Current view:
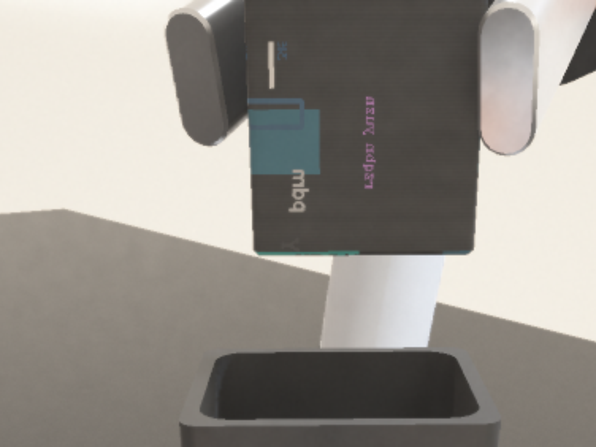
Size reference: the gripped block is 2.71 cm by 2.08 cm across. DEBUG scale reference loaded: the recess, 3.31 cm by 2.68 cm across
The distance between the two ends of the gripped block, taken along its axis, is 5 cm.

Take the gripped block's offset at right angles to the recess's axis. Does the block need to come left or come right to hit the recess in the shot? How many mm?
Left, 3 mm
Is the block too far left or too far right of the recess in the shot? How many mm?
Right, 3 mm
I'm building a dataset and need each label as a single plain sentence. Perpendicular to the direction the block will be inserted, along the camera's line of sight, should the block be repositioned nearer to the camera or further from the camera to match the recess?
It should be repositioned nearer to the camera.
